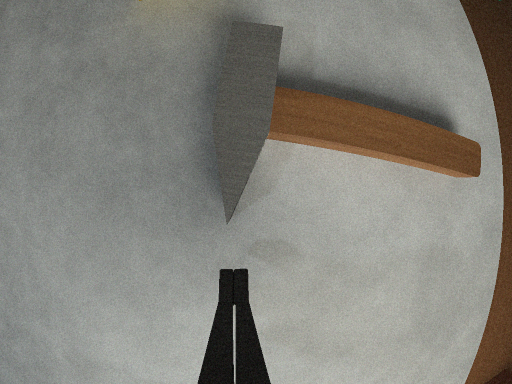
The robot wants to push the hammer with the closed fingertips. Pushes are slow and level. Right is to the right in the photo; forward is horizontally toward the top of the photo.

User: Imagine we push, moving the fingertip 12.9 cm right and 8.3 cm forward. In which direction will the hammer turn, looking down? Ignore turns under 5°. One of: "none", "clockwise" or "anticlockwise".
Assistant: anticlockwise
